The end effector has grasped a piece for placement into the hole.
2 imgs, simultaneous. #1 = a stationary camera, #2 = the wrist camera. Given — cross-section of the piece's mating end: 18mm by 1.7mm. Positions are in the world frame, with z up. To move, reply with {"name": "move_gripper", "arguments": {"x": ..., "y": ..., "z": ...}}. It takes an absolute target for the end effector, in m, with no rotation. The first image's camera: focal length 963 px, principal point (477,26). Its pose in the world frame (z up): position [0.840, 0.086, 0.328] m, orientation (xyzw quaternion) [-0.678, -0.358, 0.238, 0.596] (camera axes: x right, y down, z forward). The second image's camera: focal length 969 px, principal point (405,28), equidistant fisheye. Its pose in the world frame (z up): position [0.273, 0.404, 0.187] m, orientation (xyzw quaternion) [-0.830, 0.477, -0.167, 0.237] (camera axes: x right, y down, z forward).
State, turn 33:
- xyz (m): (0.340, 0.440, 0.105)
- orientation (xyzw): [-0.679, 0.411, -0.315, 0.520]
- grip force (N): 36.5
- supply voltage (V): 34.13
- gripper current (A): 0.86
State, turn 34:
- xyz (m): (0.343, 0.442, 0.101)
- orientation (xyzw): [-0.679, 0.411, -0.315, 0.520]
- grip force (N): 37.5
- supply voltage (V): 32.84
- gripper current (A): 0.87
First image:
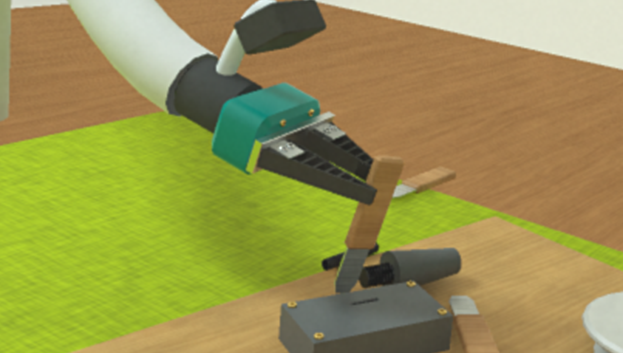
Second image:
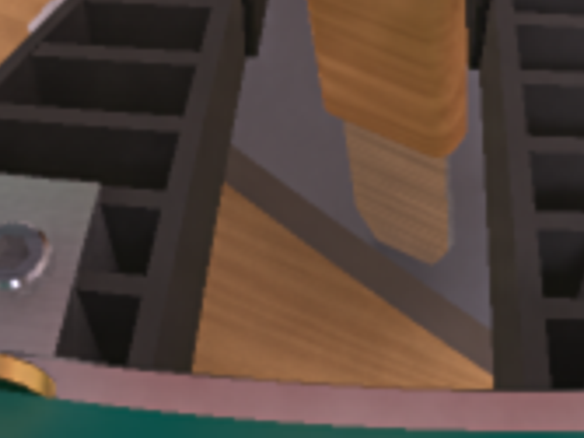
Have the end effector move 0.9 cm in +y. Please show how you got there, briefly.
Now at (0.343, 0.442, 0.101)
Move by (0.000, 0.009, 0.000)
x: 0.343 + 0.000 = 0.343
y: 0.442 + 0.009 = 0.451
z: 0.101 + 0.000 = 0.101
=> {"name": "move_gripper", "arguments": {"x": 0.343, "y": 0.451, "z": 0.101}}

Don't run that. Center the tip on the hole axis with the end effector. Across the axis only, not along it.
{"name": "move_gripper", "arguments": {"x": 0.358, "y": 0.451, "z": 0.101}}

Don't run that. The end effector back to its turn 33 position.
{"name": "move_gripper", "arguments": {"x": 0.340, "y": 0.440, "z": 0.105}}
